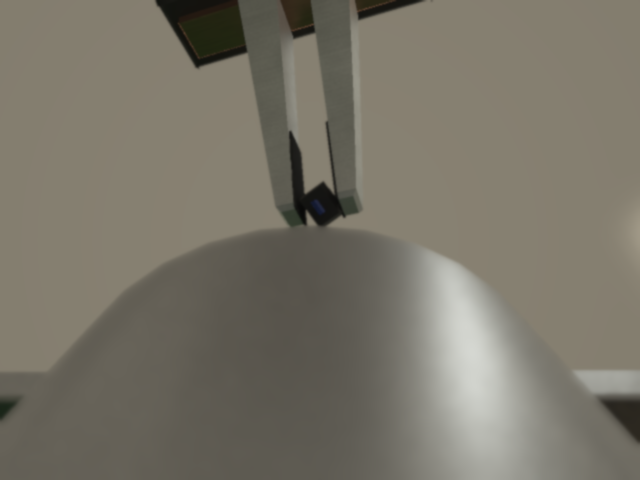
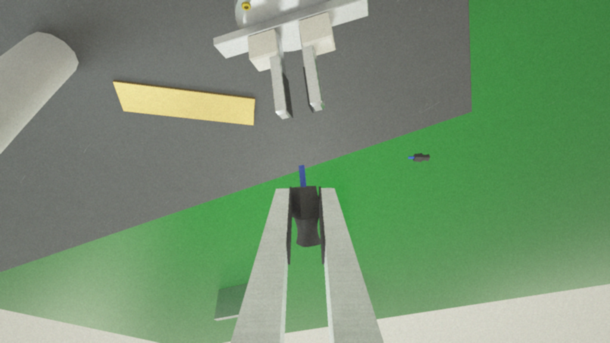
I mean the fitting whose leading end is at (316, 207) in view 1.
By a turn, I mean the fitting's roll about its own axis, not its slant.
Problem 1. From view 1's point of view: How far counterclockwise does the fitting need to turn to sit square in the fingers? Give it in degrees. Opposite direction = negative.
-23
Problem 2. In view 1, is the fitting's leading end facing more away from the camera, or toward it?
toward
